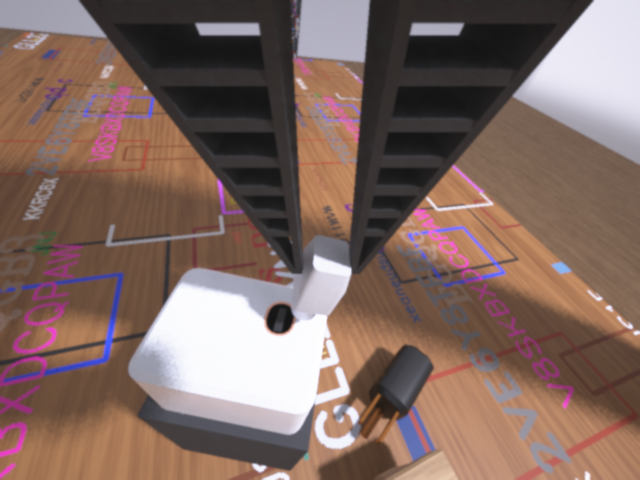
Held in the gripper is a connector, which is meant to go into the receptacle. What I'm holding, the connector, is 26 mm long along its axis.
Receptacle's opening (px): (280, 318)
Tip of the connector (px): (304, 306)
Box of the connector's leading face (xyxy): [291, 292, 316, 321]
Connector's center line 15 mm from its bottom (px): (319, 278)
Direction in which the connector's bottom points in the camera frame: [-0.31, 0.66, 0.69]
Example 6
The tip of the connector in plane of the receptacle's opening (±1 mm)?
No
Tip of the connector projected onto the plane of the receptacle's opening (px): (301, 316)
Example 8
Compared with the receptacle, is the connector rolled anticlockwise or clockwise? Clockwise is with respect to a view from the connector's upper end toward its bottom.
Anticlockwise
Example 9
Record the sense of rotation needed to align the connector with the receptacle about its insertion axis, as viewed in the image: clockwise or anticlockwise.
clockwise
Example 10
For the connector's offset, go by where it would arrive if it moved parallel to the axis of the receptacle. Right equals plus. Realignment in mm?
-6.7 mm
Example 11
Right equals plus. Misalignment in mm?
6.7 mm
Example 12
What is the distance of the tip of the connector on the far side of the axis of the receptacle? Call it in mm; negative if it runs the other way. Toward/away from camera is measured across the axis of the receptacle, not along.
1.7
